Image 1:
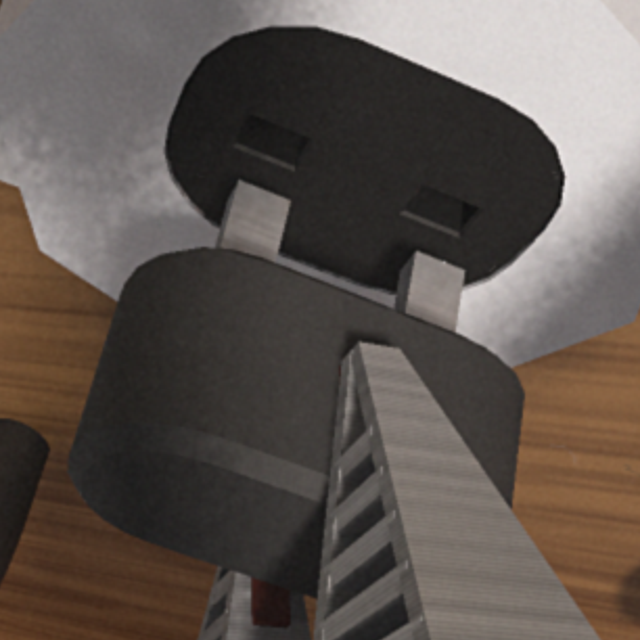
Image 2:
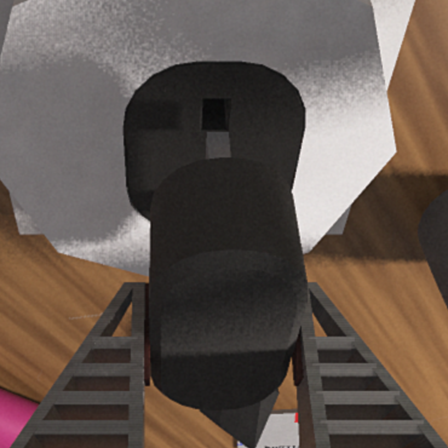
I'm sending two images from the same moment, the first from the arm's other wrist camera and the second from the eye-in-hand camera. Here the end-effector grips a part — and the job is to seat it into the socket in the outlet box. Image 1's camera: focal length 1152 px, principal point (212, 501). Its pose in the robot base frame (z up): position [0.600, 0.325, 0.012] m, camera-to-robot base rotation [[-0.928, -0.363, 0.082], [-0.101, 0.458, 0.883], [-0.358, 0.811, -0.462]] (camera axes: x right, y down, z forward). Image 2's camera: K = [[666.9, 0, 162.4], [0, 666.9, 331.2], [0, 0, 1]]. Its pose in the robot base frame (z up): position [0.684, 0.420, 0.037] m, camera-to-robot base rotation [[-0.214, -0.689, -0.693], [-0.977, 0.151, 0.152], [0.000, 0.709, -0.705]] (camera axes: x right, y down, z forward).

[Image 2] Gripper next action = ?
It's lined up and straight, so push it straight in.

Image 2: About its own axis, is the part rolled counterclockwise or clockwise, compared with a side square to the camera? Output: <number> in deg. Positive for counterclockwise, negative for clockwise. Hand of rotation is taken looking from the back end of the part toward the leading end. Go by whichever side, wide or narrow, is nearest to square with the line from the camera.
-6

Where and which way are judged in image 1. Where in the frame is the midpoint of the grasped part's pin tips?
(347, 232)

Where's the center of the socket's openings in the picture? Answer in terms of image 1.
(357, 177)

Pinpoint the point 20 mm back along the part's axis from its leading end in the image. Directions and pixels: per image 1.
(317, 375)

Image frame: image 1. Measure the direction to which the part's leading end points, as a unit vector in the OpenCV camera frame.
[0.22, -0.87, 0.44]

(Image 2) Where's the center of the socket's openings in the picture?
(211, 159)

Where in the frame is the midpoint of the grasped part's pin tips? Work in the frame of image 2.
(213, 187)

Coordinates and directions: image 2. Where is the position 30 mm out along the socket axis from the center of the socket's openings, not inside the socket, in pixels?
(218, 267)

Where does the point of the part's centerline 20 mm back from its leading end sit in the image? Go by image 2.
(217, 260)

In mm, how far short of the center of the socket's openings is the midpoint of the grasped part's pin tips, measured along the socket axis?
8.3 mm

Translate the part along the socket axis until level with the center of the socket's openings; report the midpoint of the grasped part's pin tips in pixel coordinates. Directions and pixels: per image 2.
(211, 160)

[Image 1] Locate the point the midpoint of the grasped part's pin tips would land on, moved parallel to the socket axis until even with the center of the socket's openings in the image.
(359, 178)
